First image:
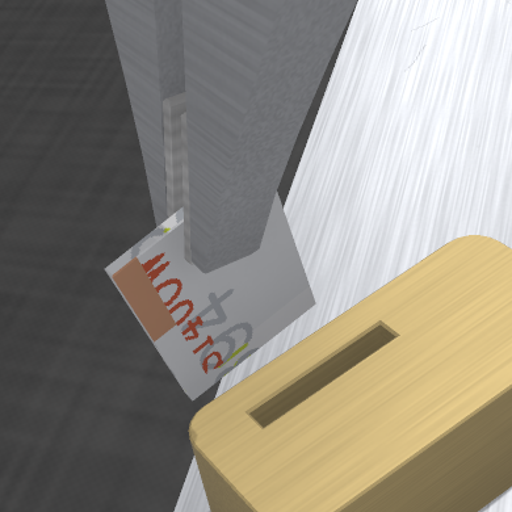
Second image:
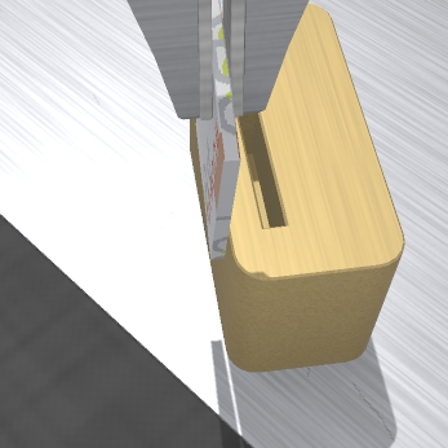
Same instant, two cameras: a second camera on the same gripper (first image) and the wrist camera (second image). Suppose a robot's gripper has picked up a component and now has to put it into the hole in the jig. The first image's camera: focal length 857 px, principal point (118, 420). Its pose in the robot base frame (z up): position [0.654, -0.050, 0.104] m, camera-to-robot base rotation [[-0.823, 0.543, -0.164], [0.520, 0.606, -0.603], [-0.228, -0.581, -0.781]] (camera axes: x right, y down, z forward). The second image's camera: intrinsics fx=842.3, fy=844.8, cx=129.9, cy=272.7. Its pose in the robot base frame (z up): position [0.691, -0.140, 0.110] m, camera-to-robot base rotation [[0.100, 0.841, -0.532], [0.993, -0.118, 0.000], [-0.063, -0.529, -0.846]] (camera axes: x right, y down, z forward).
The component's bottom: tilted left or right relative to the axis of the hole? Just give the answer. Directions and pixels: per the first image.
Right
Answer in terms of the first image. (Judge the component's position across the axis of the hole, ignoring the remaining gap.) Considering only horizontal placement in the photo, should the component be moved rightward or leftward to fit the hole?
It should be moved rightward.
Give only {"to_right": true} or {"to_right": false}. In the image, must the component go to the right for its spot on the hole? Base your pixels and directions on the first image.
{"to_right": true}
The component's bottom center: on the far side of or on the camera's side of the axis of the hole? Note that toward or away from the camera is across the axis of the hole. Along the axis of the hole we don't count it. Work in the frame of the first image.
Far side
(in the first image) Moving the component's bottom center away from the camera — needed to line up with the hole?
No
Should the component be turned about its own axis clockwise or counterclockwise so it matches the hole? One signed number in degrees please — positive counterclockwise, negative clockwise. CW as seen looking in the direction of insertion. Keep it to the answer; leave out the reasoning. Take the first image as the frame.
2
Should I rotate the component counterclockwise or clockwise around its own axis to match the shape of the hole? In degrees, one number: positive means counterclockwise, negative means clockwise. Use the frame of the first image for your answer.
2
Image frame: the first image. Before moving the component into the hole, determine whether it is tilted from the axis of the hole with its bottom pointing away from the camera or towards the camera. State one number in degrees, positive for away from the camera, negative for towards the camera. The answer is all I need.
6
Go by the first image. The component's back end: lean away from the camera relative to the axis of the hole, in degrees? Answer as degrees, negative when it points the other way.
-6
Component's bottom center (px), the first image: (250, 349)
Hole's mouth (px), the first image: (323, 373)
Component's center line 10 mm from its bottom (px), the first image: (232, 312)
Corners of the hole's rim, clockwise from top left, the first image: (248, 412), (380, 322), (396, 335), (263, 426)
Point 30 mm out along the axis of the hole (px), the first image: (312, 221)
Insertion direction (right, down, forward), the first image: [0.23, 0.58, 0.78]
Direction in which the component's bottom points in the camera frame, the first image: [0.38, 0.46, 0.80]
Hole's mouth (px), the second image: (260, 163)
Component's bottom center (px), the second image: (209, 190)
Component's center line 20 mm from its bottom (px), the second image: (216, 124)
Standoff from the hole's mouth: 2 mm
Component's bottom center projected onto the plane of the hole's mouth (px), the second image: (209, 199)
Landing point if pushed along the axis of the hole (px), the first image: (252, 359)
